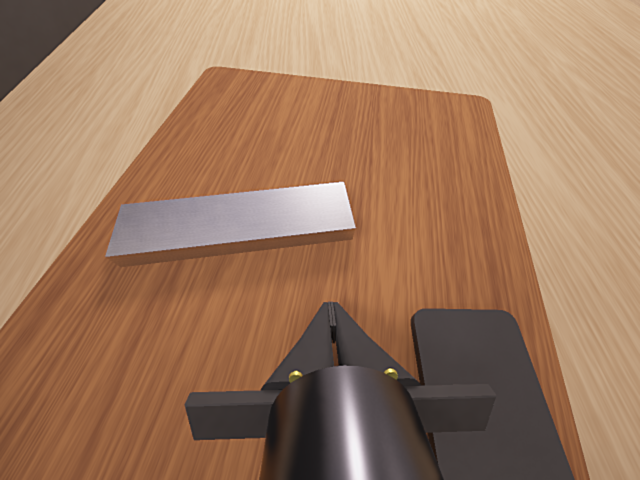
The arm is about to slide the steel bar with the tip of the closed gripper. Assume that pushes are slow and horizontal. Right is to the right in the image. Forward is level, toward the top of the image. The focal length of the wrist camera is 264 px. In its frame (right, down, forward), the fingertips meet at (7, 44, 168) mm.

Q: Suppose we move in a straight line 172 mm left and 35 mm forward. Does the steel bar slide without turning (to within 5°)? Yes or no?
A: Yes

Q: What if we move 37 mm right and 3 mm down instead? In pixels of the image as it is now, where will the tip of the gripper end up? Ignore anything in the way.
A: (388, 310)

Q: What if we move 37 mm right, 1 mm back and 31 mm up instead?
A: (402, 294)

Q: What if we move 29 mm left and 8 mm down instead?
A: (285, 312)
